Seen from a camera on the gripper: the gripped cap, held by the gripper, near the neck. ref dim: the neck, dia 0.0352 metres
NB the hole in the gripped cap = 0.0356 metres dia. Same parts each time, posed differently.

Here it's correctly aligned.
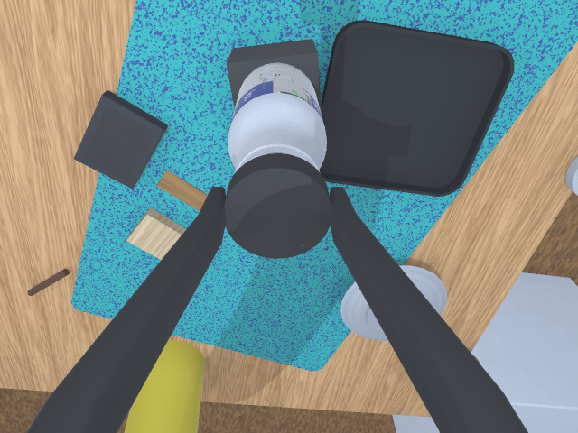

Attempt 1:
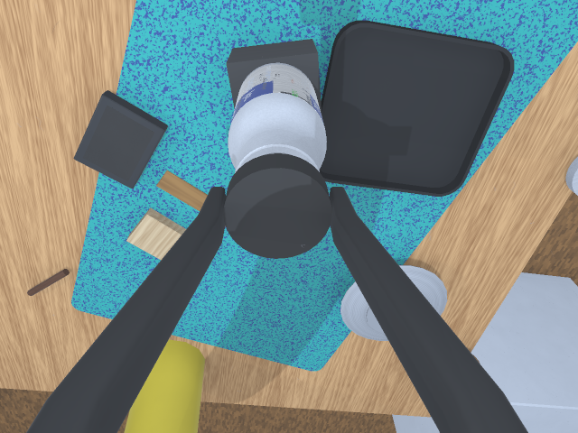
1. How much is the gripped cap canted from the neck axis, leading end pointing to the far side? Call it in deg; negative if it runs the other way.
0
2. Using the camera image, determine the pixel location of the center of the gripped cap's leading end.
[277, 199]
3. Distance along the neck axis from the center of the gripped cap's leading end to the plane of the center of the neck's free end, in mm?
11 mm

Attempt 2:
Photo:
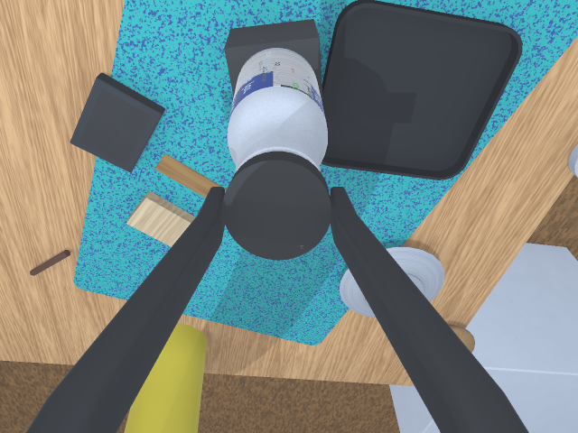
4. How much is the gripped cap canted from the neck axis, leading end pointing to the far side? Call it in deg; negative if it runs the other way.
14
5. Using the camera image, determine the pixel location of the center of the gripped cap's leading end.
[278, 200]
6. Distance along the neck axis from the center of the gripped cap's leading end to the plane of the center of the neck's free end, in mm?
9 mm

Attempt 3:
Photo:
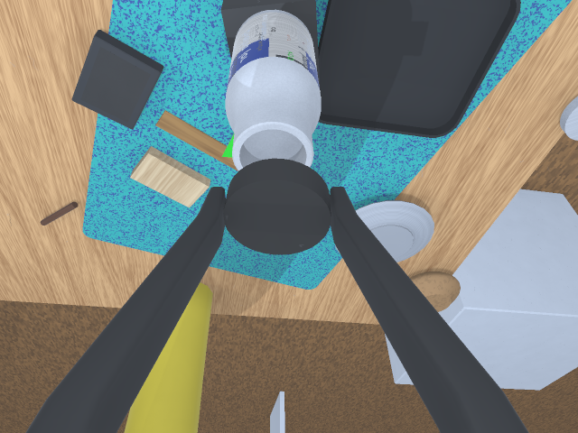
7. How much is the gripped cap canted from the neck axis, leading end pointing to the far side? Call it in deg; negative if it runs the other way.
1
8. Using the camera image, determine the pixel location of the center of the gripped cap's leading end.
[278, 198]
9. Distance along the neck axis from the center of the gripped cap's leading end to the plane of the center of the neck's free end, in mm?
28 mm

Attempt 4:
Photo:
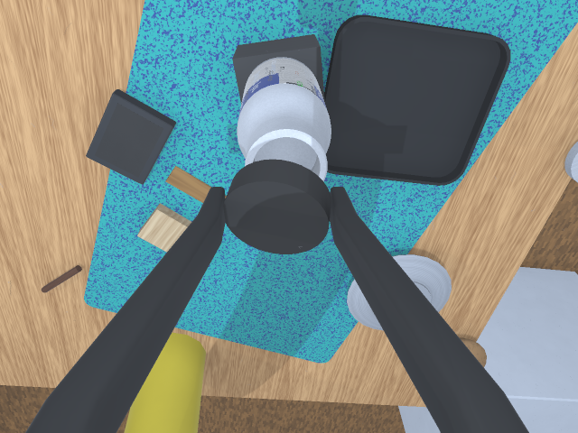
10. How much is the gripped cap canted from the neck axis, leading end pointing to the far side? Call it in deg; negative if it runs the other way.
-14
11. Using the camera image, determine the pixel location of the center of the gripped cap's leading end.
[280, 198]
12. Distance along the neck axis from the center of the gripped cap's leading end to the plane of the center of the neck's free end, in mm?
23 mm

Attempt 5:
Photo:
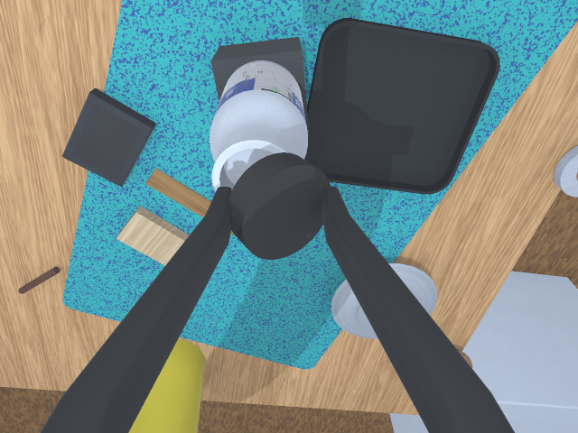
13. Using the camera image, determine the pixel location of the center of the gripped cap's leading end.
[272, 200]
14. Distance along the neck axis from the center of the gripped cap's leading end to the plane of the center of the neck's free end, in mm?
13 mm

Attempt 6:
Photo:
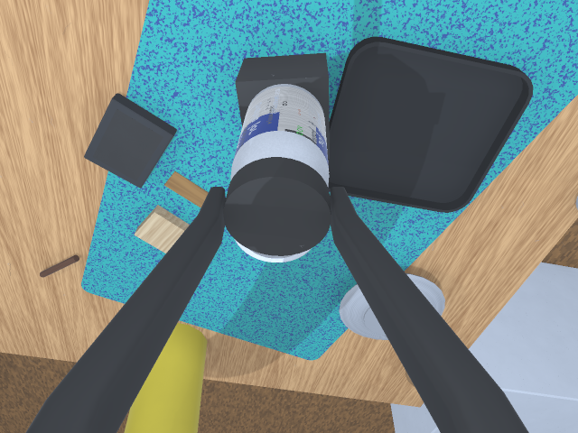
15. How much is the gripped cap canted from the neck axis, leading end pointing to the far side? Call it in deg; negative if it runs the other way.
-4
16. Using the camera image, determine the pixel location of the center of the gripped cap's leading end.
[278, 199]
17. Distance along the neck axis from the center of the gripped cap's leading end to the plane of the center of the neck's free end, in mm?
1 mm

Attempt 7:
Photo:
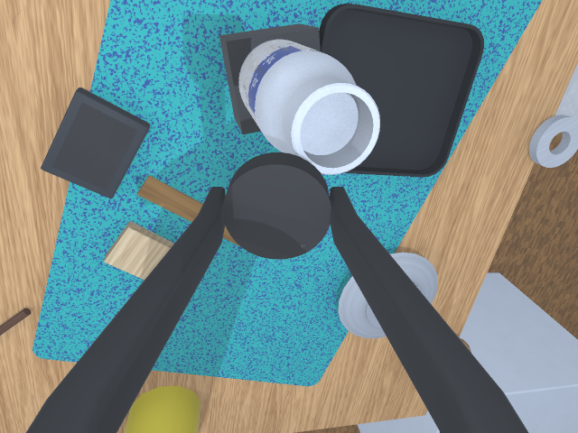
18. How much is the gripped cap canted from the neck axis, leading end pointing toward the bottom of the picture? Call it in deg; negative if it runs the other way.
-1
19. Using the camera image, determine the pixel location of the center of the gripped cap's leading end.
[278, 200]
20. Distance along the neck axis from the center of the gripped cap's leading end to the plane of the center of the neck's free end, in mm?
5 mm
